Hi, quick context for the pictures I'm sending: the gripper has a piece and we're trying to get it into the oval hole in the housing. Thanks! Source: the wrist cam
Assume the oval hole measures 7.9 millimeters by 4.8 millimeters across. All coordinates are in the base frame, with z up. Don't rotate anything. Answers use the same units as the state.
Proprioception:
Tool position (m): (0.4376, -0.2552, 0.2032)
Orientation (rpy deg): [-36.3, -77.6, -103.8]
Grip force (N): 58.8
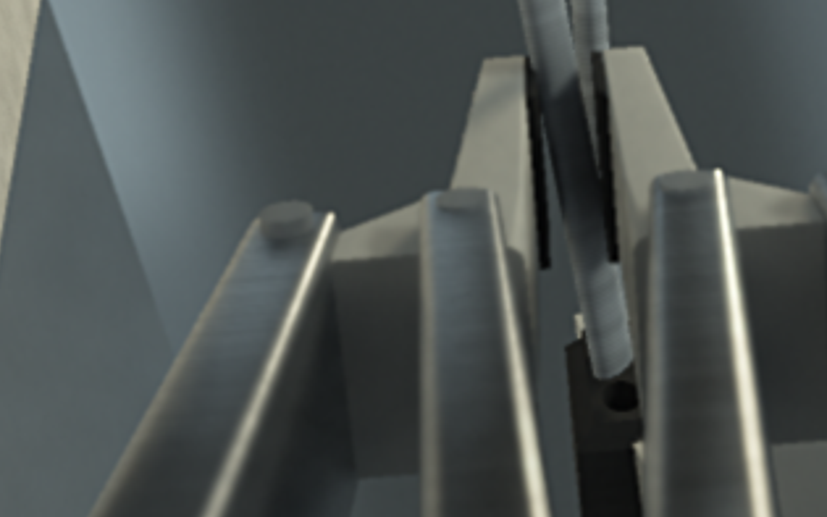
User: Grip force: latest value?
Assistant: 58.8 N
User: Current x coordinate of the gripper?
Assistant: 0.4376 m
